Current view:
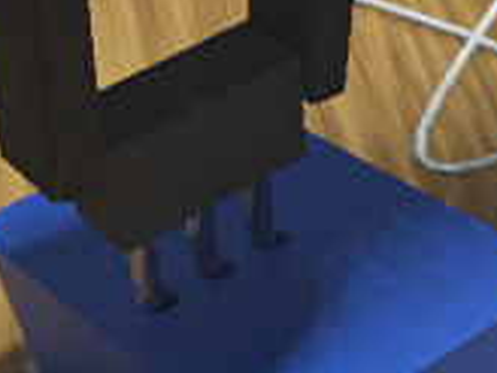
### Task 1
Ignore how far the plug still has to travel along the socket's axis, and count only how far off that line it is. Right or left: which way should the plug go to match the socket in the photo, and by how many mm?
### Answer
Right, 1.5 mm
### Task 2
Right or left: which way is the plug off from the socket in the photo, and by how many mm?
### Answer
Left, 1.5 mm
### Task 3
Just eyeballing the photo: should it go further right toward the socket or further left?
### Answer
It should go further right.
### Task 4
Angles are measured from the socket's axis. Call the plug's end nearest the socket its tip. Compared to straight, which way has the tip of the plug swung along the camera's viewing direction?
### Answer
Away from the camera
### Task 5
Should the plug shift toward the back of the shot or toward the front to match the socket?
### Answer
Toward the back
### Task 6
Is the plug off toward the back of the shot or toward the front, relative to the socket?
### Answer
Toward the front
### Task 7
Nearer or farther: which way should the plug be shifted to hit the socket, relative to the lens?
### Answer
Farther
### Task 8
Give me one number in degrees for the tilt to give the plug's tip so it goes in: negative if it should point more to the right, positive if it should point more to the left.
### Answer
-6°
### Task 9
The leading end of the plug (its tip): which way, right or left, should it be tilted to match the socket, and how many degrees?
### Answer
Right, 6°
